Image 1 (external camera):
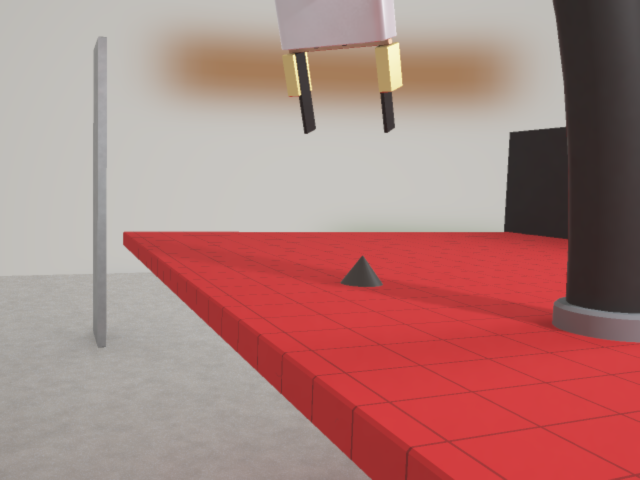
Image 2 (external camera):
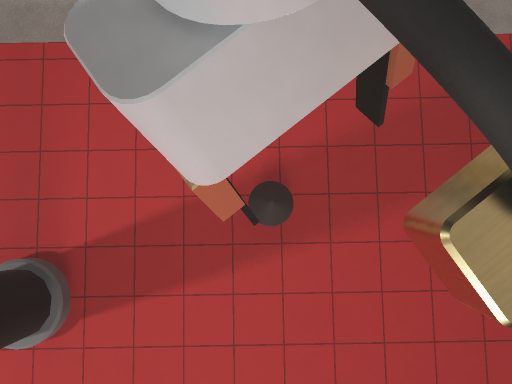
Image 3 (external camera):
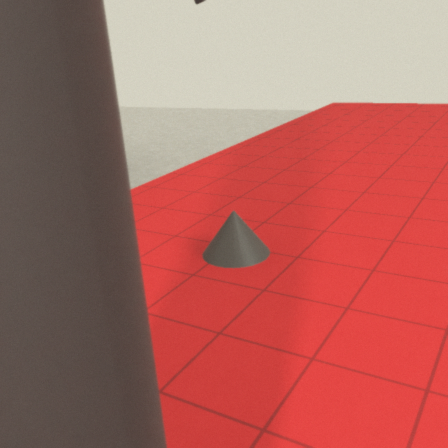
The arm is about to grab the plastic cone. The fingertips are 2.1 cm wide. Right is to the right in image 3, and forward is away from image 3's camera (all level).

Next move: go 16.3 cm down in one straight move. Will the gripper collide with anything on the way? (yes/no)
no
